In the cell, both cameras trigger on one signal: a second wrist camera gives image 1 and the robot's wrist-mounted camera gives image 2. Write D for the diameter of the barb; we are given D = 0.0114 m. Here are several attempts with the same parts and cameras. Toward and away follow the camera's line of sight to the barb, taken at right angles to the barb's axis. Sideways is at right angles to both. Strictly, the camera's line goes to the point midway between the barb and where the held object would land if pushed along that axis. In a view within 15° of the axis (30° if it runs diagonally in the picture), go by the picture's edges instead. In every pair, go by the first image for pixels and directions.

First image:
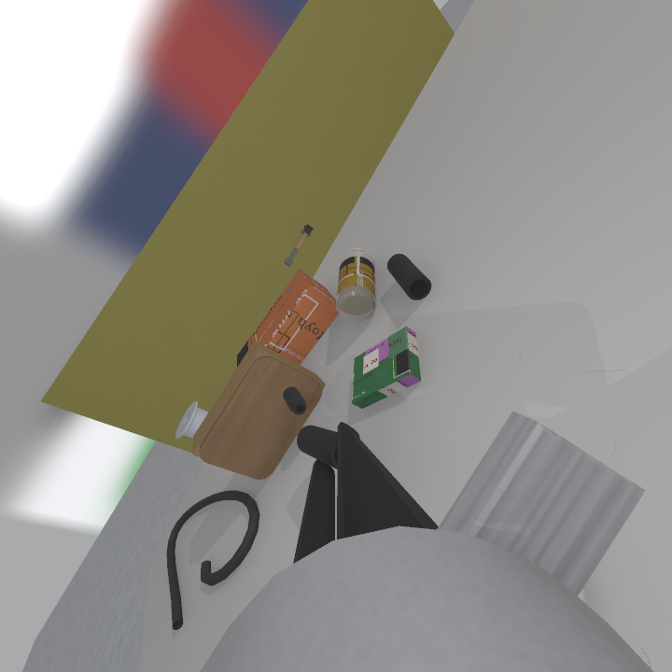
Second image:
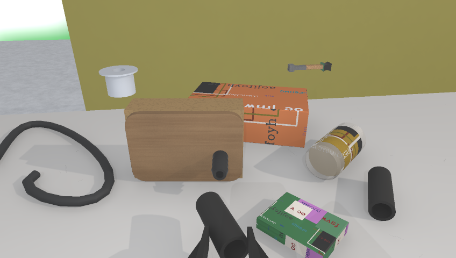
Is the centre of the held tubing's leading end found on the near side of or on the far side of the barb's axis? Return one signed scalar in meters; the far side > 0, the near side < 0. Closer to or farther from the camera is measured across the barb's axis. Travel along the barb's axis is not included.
0.005

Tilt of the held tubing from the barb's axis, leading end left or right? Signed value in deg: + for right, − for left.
-15
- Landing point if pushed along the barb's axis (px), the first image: (297, 418)
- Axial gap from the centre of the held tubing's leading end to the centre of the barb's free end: 0.026 m

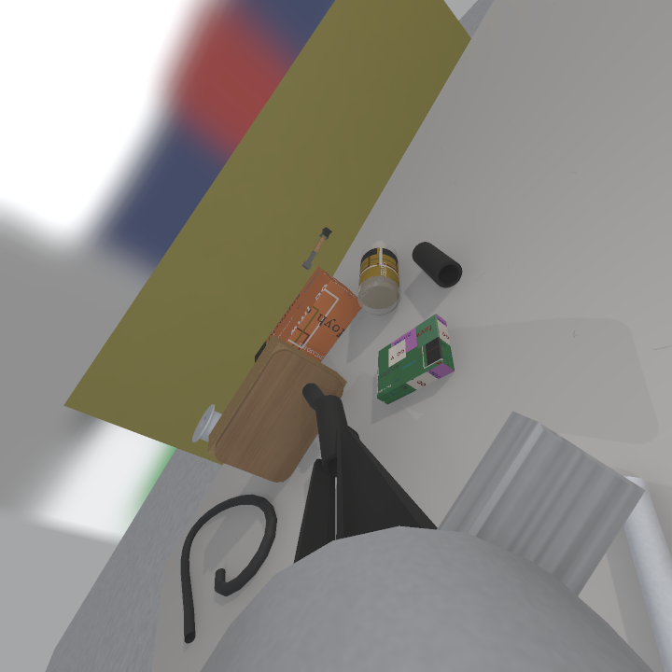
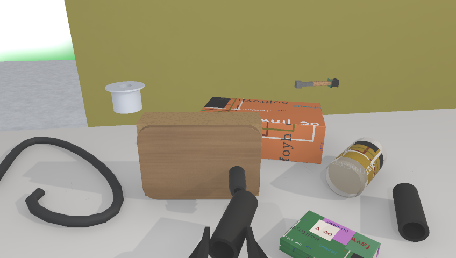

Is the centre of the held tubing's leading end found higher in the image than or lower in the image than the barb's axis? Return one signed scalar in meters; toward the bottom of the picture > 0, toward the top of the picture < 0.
-0.003

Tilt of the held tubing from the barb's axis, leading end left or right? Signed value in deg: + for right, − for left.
11
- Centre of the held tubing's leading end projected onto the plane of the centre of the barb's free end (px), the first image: (323, 399)
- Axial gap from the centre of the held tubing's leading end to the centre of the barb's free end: 0.010 m

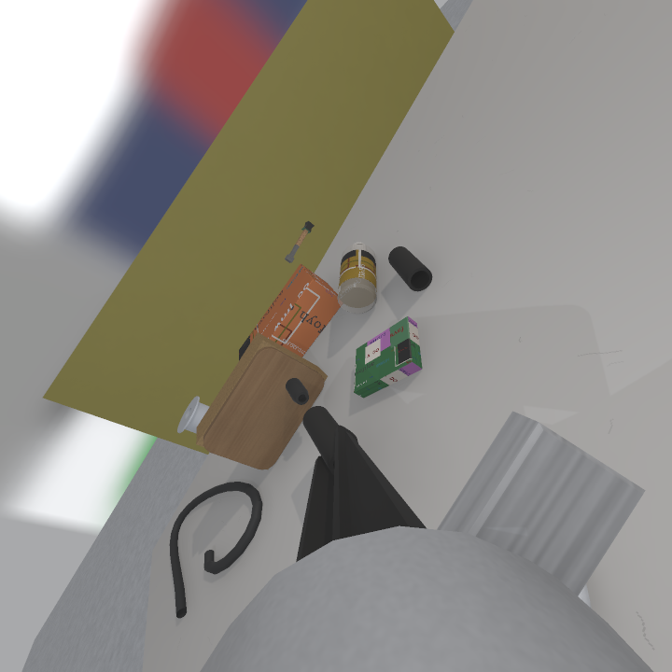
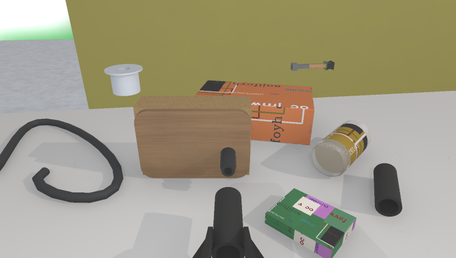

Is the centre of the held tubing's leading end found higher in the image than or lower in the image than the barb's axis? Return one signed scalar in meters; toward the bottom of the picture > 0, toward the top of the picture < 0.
0.000

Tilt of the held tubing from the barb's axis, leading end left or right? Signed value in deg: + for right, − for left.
0
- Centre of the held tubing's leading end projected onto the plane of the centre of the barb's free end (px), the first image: (302, 398)
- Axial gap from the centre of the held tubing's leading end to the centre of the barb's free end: 0.027 m
